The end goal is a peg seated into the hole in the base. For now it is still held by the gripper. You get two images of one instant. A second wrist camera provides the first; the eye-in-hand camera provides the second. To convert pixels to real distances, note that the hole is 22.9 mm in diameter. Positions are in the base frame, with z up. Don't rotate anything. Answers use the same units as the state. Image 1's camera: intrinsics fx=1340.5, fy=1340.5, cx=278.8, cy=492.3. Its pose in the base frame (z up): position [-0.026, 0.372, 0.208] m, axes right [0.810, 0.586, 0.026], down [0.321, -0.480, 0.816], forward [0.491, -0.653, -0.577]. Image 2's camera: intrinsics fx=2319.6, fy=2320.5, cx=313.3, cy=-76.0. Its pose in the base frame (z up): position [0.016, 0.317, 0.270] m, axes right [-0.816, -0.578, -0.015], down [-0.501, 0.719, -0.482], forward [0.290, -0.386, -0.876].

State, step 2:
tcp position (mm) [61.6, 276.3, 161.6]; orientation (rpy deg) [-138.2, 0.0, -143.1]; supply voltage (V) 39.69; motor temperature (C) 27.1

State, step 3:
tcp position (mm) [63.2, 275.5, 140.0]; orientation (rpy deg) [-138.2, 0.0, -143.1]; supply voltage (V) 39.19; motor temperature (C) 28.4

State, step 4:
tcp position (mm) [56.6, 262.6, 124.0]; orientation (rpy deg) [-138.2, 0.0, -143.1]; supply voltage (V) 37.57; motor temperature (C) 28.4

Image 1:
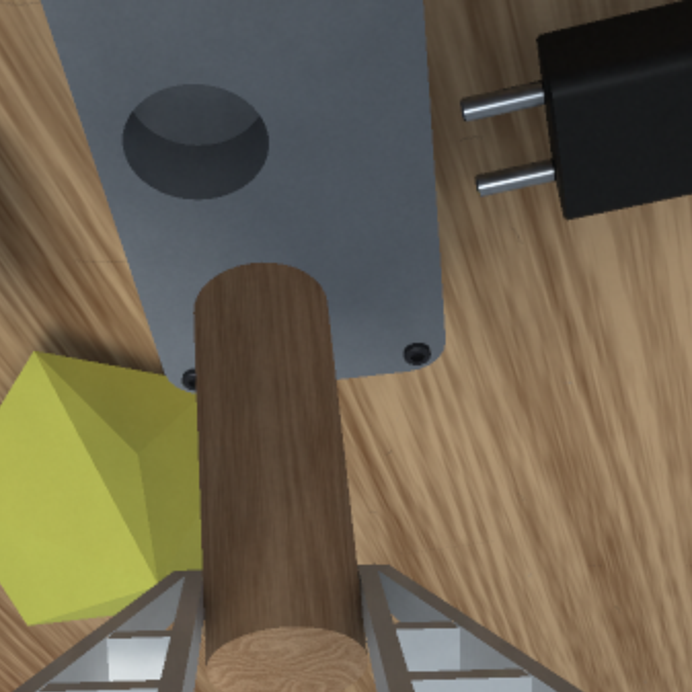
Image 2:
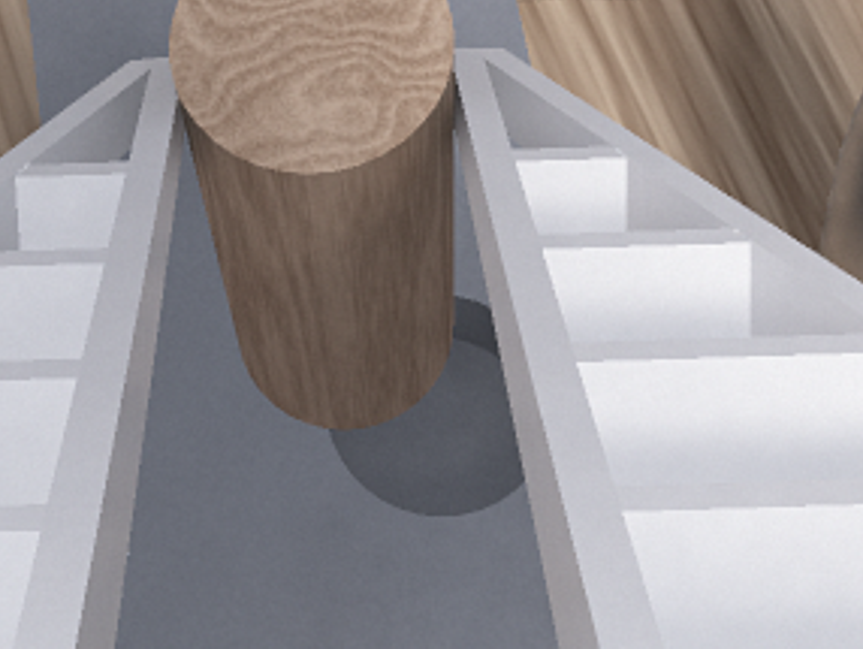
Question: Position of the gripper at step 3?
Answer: [63.2, 275.5, 140.0]
